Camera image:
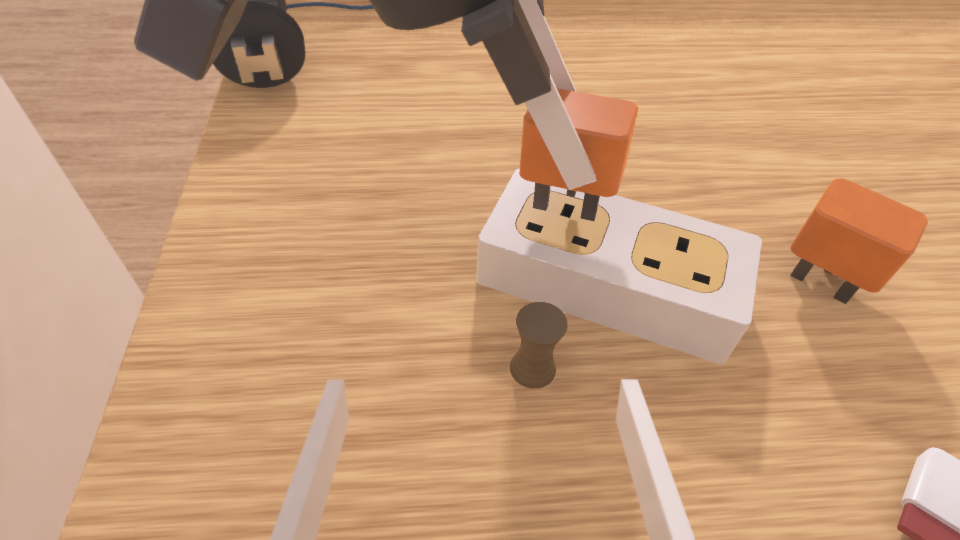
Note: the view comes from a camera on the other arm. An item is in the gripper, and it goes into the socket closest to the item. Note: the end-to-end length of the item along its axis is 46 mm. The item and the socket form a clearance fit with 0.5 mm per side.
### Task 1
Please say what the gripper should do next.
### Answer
Tilt the item's rear end 2° right and 7° towards the camera, pivoting on its tip. Twist it 3° clockwise, as seen from its rear end. Shift the item 0.8 mm left and 3.8 mm towards the camera. Then push it straight in.

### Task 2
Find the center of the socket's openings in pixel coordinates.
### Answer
(563, 220)

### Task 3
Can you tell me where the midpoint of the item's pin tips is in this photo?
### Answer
(568, 201)

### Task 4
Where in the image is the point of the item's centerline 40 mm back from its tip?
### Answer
(580, 123)

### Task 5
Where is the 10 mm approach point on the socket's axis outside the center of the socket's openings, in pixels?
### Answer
(566, 205)

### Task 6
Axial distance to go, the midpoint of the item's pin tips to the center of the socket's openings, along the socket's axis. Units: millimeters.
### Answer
9.4 mm

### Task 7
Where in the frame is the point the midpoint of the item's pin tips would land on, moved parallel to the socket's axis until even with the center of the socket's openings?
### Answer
(565, 215)
